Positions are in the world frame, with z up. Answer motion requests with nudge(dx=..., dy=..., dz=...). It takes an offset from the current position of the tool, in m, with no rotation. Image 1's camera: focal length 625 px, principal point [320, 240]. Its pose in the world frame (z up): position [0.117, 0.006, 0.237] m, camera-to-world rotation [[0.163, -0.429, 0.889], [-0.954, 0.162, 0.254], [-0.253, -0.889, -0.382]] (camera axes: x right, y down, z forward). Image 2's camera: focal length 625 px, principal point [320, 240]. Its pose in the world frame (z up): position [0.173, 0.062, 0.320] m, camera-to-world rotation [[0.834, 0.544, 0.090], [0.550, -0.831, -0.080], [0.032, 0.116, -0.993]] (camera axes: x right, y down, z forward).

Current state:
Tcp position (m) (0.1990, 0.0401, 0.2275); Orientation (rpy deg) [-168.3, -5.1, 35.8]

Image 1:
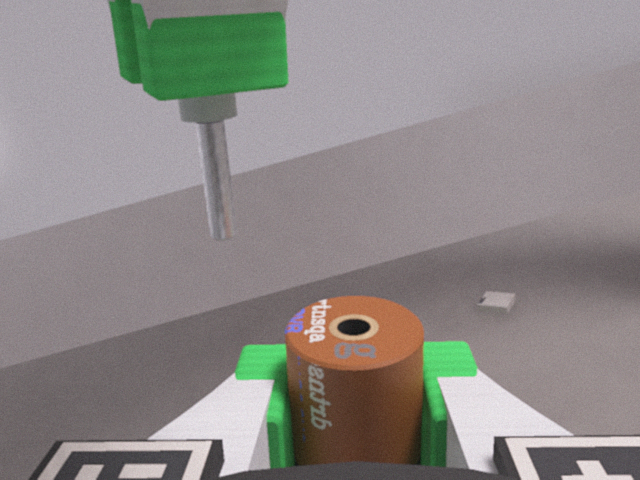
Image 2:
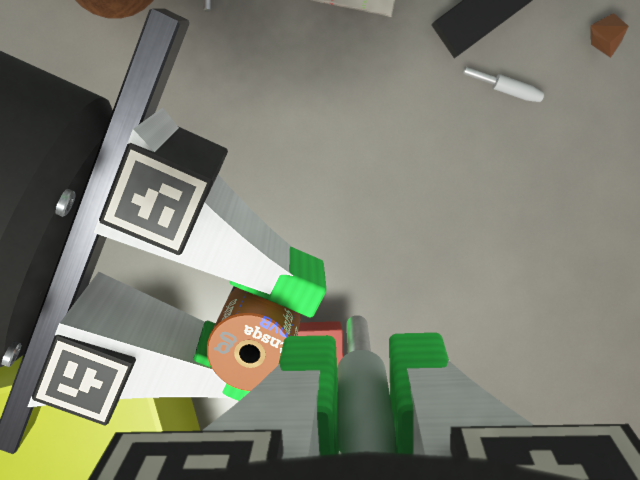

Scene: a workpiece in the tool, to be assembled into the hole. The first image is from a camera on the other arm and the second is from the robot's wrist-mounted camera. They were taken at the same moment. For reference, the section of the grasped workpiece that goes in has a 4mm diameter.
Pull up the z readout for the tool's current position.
0.2275 m
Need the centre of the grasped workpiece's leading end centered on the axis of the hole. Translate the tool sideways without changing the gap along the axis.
nudge(dx=-0.0124, dy=-0.0204, dz=-0.0038)
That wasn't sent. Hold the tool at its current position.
nudge(dx=0.0000, dy=0.0000, dz=0.0000)
